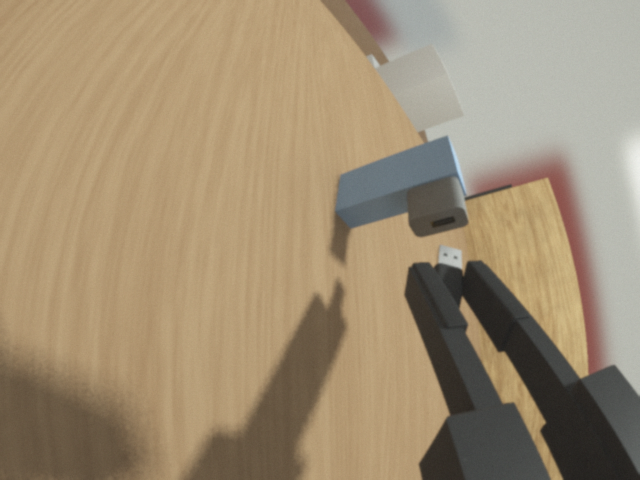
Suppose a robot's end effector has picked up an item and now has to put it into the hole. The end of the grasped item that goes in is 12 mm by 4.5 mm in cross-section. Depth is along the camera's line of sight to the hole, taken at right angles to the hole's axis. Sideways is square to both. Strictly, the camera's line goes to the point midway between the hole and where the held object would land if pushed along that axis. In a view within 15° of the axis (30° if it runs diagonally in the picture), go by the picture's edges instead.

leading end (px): x=449, y=250
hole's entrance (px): x=443, y=222
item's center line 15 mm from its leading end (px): x=448, y=274
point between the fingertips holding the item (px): x=445, y=277
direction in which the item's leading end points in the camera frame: [0.31, -0.73, 0.60]
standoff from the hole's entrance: 12.7 mm
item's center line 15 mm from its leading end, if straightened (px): x=452, y=276
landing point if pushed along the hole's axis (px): x=446, y=229
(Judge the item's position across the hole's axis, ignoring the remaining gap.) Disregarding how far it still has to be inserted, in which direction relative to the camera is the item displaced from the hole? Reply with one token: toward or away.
away
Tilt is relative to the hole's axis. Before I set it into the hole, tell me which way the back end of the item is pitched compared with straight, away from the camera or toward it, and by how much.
Toward the camera by 8°
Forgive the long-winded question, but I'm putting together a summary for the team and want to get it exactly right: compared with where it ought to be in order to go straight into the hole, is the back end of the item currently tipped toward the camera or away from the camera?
Toward
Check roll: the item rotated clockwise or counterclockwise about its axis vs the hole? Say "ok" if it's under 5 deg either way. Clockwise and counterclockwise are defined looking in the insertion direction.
clockwise
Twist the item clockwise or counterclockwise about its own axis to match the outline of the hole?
counterclockwise
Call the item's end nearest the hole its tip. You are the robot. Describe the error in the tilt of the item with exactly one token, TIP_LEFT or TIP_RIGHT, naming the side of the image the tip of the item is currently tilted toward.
TIP_RIGHT
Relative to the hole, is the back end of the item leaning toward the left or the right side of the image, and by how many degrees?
Toward the left side, 7 degrees
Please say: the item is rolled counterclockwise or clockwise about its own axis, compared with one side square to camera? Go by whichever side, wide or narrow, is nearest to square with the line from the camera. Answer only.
clockwise
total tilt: 11 deg
